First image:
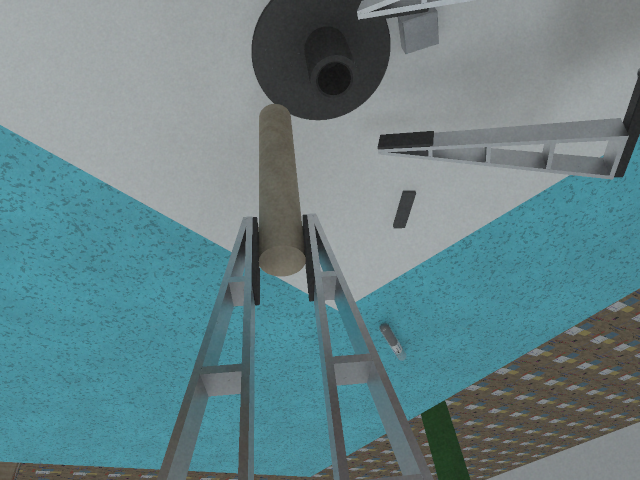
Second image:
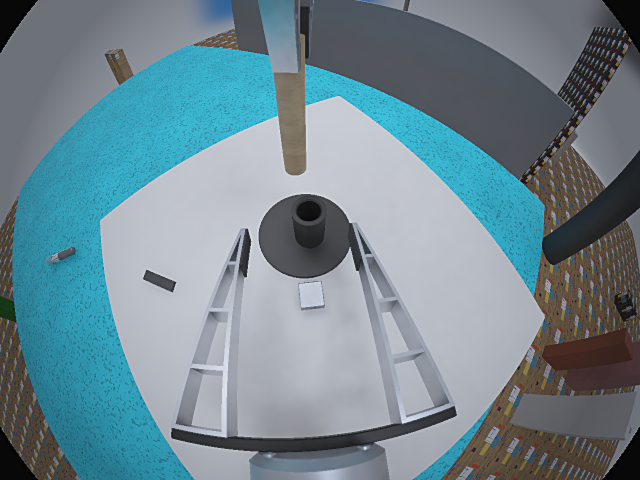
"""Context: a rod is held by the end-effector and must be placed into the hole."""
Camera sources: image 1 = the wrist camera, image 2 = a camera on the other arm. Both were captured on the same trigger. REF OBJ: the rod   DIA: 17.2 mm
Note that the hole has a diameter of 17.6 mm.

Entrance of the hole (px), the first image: x=334, y=80
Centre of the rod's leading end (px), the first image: x=275, y=118
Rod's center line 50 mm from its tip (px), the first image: x=277, y=175
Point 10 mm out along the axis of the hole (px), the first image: x=337, y=89
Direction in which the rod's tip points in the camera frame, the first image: [-0.10, -0.72, 0.69]
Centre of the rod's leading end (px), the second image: x=295, y=167
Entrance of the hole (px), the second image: x=308, y=210
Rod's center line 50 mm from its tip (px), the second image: x=291, y=115
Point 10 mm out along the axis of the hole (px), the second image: x=308, y=202
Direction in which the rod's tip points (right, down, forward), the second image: [-0.03, 0.42, 0.91]
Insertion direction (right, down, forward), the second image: [-0.03, 0.42, 0.91]
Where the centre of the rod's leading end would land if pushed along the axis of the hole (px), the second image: x=296, y=173
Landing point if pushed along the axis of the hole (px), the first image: x=274, y=111
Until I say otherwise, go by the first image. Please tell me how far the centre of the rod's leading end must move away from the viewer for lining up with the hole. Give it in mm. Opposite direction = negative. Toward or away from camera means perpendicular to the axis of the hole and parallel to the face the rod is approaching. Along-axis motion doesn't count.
-11.8
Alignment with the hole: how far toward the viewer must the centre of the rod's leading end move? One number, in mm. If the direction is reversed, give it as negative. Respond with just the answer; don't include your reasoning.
11.8
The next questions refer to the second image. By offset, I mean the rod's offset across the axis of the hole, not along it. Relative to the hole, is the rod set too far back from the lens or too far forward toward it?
Too far back from the lens, 35.6 mm.
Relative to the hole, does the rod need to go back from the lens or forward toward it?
Forward toward the lens, 35.6 mm.
